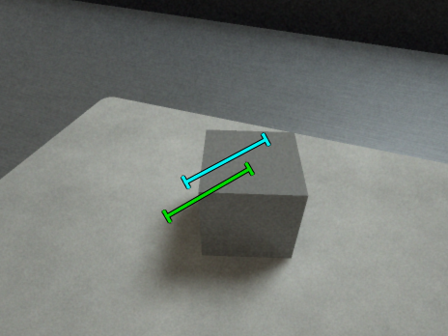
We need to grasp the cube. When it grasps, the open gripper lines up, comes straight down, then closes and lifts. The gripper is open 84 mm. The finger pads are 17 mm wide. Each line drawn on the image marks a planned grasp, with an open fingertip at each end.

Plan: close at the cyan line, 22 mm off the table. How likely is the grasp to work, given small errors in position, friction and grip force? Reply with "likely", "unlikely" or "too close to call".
unlikely
